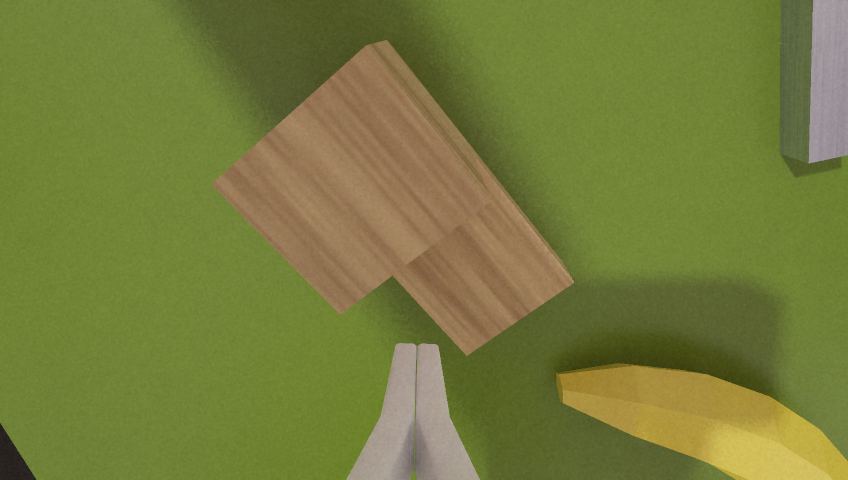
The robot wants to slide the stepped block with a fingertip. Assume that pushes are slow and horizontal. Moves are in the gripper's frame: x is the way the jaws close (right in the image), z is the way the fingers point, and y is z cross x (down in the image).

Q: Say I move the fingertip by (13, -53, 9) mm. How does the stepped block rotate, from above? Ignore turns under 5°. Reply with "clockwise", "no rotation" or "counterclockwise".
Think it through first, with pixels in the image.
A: The push goes from (416, 374) to (484, 163).
In the image, it goes mostly up.
The center of mass is at (397, 187). Projected to the push's height, it's at (391, 226).
The push's line passes right of the center of mass.
Pushing up, right of the center of mass, turns it counterclockwise.
Answer: counterclockwise
